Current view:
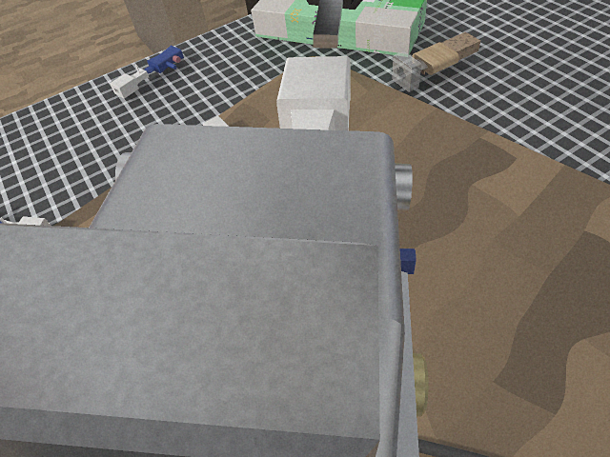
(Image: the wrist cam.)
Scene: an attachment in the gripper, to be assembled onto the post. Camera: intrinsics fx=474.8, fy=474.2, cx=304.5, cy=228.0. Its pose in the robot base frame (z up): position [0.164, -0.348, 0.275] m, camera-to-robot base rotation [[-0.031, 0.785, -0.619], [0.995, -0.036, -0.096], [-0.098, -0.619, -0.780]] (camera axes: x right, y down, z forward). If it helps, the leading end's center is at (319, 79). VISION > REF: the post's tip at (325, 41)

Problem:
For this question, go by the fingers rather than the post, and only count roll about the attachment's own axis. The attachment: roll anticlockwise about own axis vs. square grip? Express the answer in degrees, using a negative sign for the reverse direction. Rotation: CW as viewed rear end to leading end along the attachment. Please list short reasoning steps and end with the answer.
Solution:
Across its leading end, its midline runs from (288, 79) to (350, 78)
Square in the fingers, that would run from (288, 78) to (350, 80)
So it's rolled about 3° anticlockwise
Final answer: 3
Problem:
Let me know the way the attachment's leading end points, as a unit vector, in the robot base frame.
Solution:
[-1.00, 0.06, -0.07]
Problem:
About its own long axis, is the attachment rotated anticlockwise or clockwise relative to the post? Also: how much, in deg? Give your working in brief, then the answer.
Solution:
Across its leading end, its midline runs from (288, 79) to (350, 78)
Matched to the post, that would run from (288, 78) to (350, 80)
So it's rolled about 3° anticlockwise
Final answer: 3° anticlockwise
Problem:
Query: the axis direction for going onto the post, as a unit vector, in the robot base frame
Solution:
[-1.00, 0.07, -0.07]
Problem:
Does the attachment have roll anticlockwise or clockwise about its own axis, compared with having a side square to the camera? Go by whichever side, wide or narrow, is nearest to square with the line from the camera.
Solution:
anticlockwise
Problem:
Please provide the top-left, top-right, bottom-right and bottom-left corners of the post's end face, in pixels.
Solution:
(312, 34), (337, 35), (337, 48), (313, 47)
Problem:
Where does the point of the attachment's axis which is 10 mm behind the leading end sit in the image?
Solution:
(315, 105)
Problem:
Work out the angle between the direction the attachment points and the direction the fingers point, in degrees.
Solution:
0
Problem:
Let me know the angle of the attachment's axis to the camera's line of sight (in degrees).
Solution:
31
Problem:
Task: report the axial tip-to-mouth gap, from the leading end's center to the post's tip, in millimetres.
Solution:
16.8
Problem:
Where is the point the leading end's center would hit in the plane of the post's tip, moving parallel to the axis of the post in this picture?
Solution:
(325, 42)
